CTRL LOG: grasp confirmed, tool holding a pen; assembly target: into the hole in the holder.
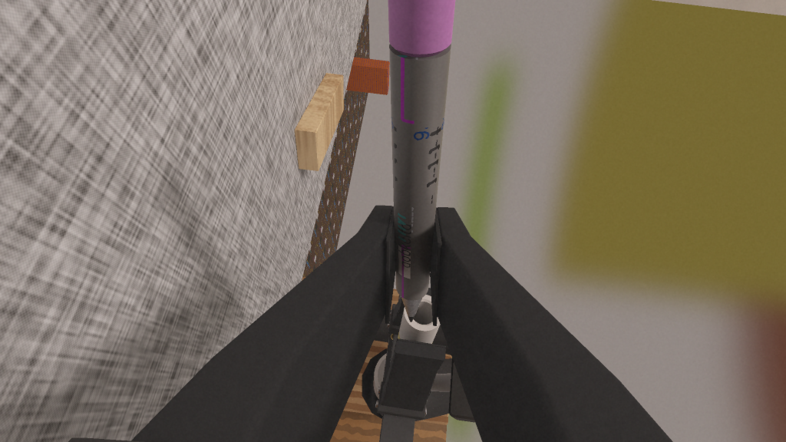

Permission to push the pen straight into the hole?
Not yet. Tilt the pen's tail end 6.1° right, pivoting on its leading end. Shift the pen 4 mm right and 17 mm farther from the camera. Then guide it straight in.
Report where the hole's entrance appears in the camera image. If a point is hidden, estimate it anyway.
[423, 312]
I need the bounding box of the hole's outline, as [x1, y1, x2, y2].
[411, 300, 435, 323]
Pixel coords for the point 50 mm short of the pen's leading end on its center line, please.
[413, 239]
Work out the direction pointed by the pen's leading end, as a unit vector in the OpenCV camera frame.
[0.02, 0.66, 0.75]
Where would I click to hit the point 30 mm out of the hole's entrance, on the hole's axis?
[433, 280]
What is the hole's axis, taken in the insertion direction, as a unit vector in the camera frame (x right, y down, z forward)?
[-0.07, 0.61, 0.79]
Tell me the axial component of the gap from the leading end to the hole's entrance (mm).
25 mm
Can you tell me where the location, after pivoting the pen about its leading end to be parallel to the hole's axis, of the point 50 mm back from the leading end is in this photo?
[430, 248]
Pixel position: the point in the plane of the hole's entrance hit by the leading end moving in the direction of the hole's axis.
[404, 344]
